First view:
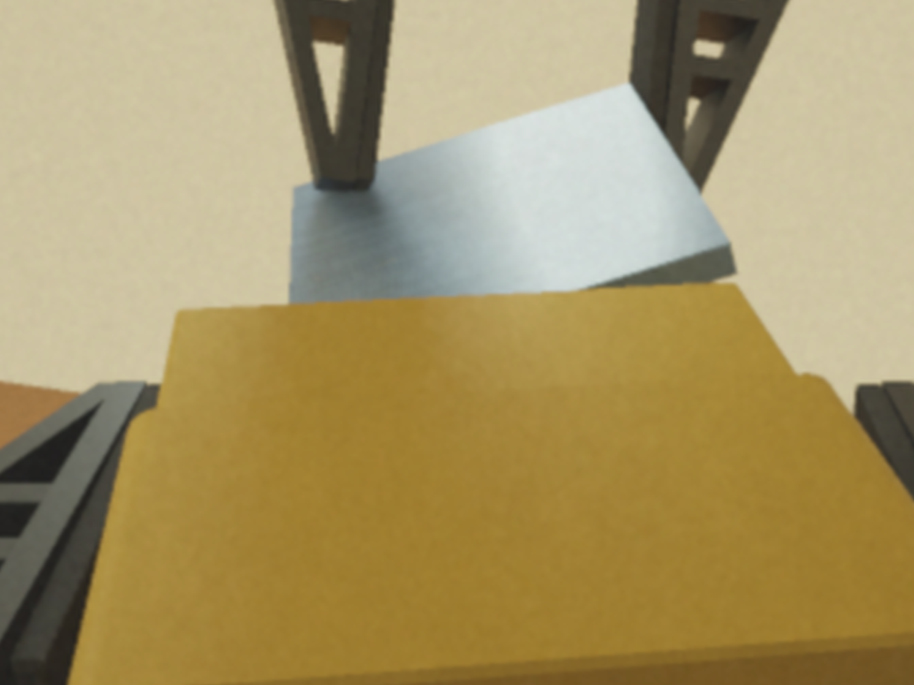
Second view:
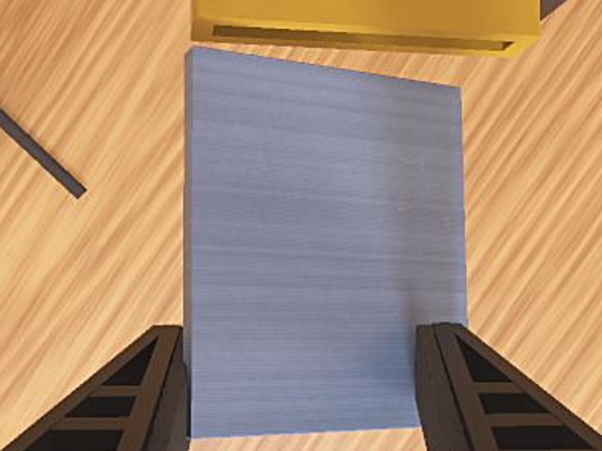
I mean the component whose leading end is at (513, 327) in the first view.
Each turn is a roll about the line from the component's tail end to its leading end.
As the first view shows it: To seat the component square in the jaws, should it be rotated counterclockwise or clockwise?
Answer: Clockwise

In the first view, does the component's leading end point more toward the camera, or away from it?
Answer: Toward
